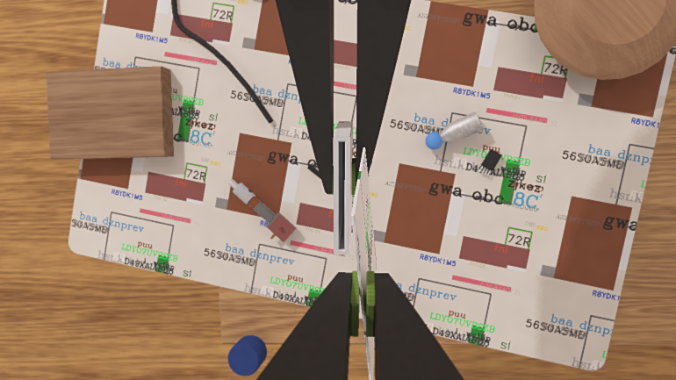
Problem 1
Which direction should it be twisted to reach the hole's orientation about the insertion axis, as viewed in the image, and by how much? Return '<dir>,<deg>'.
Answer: clockwise,6
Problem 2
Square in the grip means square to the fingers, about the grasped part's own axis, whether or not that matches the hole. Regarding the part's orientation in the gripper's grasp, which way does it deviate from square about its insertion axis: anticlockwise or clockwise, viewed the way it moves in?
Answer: Anticlockwise
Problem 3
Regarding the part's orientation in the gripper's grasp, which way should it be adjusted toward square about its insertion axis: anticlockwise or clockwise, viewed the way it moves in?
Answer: Clockwise
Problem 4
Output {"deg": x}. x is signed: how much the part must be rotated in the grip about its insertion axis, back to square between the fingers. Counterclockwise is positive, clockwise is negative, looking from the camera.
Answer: {"deg": -6}
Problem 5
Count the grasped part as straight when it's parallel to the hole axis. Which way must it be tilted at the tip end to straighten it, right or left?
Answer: left
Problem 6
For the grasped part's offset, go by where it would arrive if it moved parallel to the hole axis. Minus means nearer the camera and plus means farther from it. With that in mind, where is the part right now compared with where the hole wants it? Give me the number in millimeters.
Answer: -3.8 mm
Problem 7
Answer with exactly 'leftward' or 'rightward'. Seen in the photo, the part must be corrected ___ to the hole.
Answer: leftward
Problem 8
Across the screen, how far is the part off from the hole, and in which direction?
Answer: 13.5 mm to the right
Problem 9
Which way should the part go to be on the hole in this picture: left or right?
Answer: left
